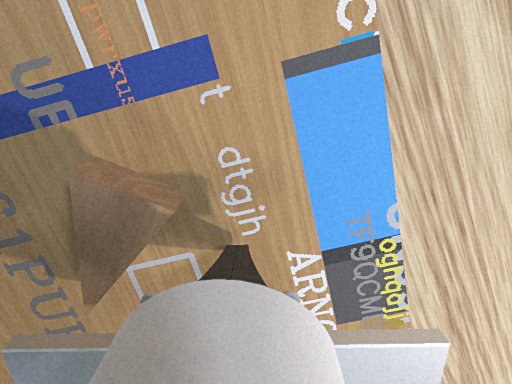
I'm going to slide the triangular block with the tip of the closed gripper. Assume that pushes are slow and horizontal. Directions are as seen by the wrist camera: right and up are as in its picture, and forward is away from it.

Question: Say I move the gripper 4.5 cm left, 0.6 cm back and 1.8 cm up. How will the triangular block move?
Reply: It slides, and turns counterclockwise by about 35° (seen from above).
